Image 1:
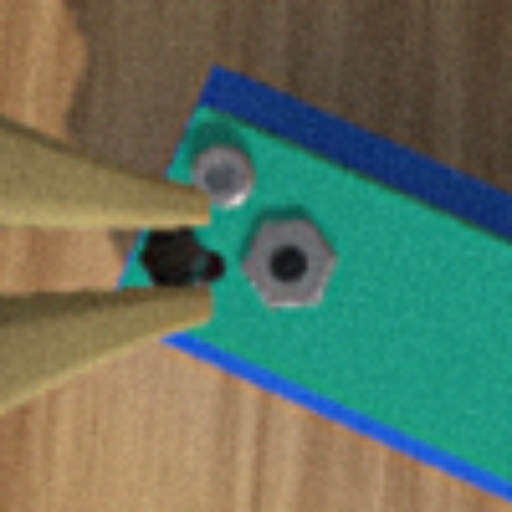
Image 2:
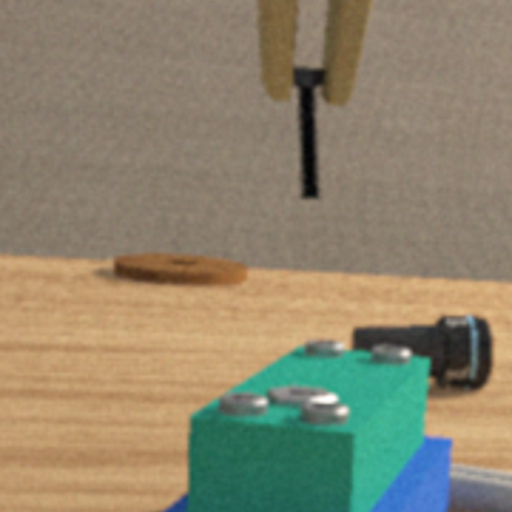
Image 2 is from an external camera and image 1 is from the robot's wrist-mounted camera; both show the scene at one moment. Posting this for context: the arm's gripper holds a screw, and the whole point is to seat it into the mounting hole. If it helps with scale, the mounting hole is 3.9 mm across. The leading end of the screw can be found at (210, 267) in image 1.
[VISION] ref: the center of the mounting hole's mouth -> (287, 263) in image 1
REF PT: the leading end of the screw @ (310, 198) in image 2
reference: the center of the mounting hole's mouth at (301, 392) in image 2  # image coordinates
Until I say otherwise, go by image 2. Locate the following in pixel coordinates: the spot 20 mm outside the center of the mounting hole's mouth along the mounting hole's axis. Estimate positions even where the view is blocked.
(307, 245)
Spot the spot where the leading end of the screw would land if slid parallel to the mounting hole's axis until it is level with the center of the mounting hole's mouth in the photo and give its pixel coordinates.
(302, 394)
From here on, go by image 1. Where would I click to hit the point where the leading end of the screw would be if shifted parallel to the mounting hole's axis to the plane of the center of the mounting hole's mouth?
(278, 263)
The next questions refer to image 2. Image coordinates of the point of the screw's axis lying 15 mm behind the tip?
(306, 78)
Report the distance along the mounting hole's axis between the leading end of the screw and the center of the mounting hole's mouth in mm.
26.2 mm
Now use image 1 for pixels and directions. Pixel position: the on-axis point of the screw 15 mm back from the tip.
(172, 256)
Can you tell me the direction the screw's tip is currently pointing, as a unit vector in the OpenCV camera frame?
[0.03, 0.09, 1.00]
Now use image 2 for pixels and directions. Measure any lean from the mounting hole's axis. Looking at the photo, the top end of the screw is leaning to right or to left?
left
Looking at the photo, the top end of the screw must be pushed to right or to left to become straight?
right
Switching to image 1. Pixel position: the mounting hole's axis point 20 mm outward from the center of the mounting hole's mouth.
(238, 266)
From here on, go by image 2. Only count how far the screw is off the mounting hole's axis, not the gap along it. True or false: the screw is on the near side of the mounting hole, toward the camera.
True
